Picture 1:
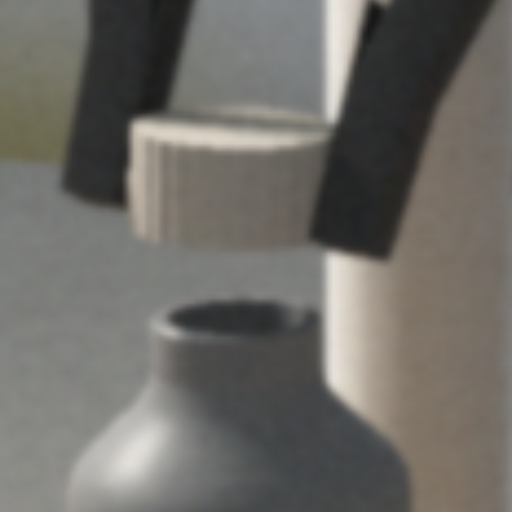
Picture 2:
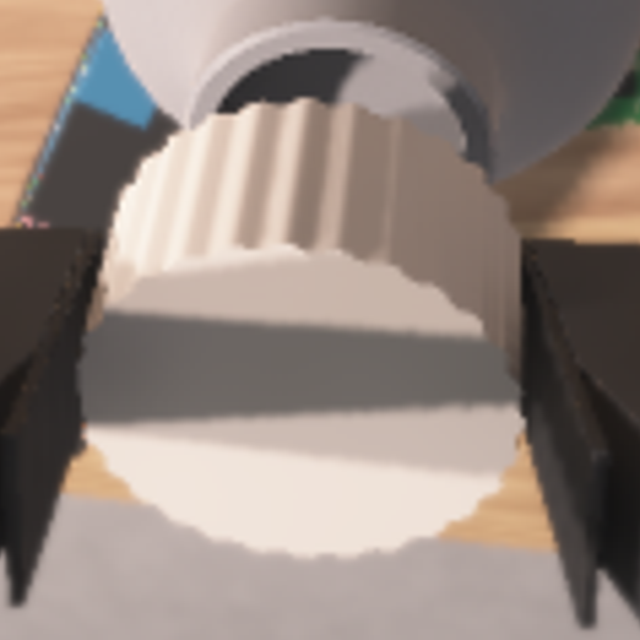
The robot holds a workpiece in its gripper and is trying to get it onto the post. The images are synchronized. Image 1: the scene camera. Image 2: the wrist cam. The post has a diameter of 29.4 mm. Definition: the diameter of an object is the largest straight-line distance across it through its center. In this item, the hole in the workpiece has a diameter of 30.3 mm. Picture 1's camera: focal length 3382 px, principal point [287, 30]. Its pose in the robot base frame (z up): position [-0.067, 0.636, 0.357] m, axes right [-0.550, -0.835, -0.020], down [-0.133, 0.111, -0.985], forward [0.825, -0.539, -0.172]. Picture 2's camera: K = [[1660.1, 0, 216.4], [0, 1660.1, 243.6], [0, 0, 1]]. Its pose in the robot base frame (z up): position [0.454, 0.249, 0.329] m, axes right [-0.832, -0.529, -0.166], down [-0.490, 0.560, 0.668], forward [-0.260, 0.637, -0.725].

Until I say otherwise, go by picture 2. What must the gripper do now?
It's lined up and straight, so slide it straight on.
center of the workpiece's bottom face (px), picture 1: [234, 228]
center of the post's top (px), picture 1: [236, 316]
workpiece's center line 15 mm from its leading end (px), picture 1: [235, 141]
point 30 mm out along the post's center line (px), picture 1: [232, 144]
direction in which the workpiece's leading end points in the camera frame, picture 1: [-0.02, 0.99, 0.17]
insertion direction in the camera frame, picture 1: [0.02, 0.98, 0.17]
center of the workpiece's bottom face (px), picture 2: [315, 265]
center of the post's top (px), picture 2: [337, 155]
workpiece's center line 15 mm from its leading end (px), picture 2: [298, 391]
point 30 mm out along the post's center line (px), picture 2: [294, 392]
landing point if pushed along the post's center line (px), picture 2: [335, 152]
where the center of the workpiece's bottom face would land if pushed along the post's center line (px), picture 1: [236, 315]
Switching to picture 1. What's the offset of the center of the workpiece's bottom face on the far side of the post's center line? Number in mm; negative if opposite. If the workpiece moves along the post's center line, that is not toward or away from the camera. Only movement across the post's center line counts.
0.3
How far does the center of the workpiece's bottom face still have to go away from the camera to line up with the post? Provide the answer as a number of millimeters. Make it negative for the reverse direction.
-0.3
